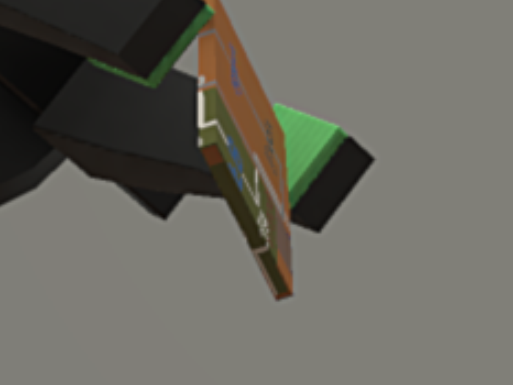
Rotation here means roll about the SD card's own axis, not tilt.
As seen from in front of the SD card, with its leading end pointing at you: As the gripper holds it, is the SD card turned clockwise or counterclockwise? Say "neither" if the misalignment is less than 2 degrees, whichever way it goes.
clockwise
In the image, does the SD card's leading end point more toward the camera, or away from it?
toward
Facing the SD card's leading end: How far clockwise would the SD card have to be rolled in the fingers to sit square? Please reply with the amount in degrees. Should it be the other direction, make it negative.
-19
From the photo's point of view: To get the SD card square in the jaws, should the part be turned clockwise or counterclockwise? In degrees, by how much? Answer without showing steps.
counterclockwise, 19 degrees
